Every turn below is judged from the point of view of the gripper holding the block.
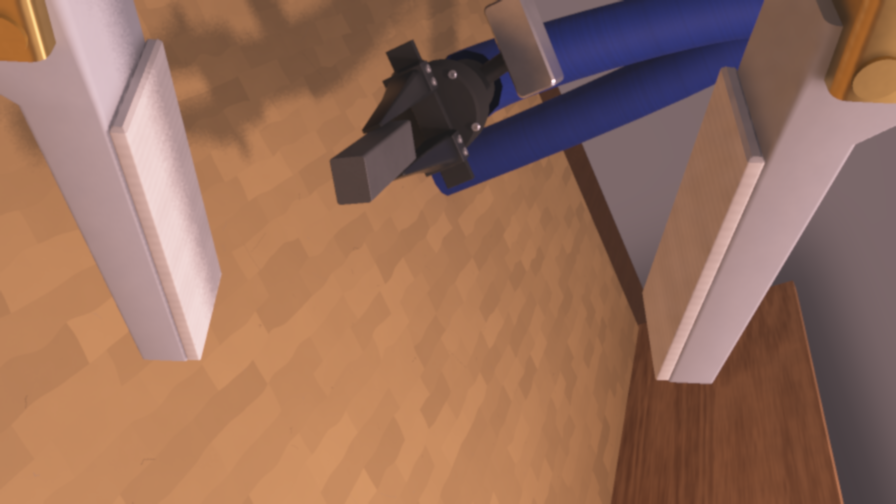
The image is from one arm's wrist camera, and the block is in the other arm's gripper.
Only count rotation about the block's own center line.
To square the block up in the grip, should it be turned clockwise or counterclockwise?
Clockwise
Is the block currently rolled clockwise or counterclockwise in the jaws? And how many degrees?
Counterclockwise, 16.9°
